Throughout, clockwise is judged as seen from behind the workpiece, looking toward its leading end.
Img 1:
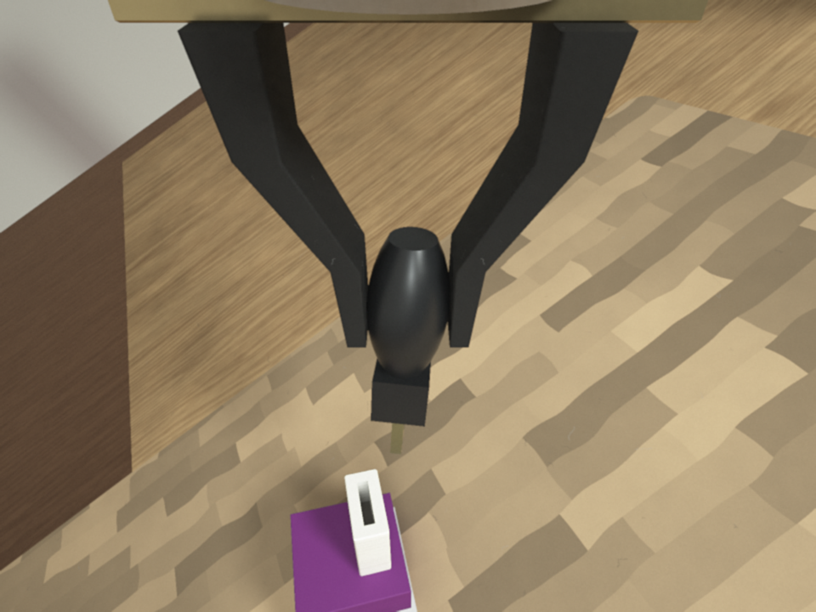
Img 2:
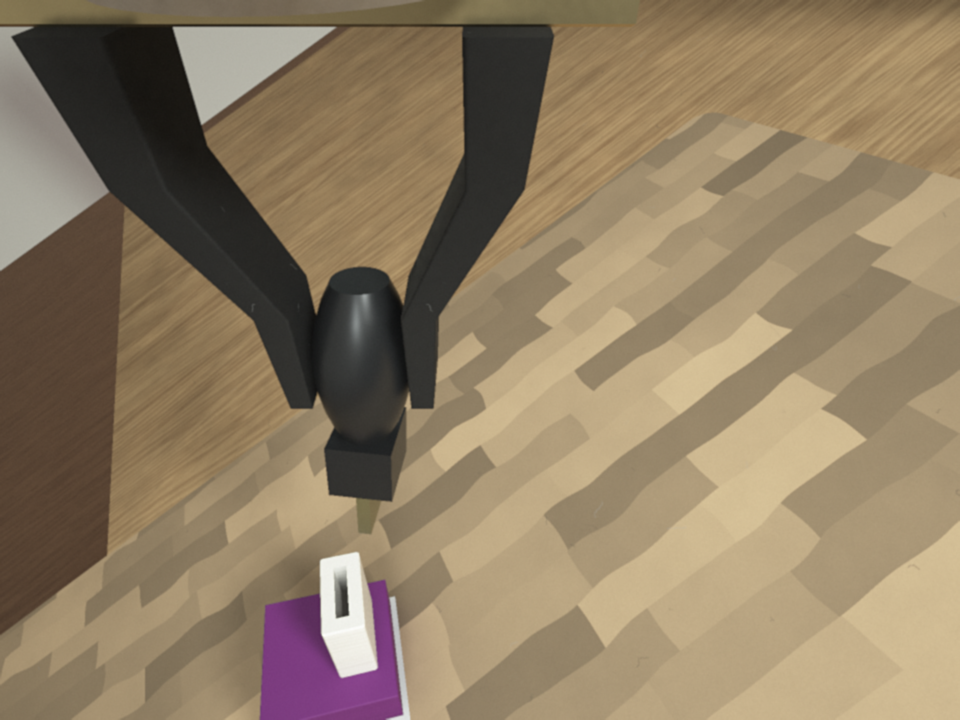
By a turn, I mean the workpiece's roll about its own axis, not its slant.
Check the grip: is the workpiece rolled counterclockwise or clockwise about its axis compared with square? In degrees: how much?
Clockwise, 4°

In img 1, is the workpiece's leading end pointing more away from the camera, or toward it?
Away
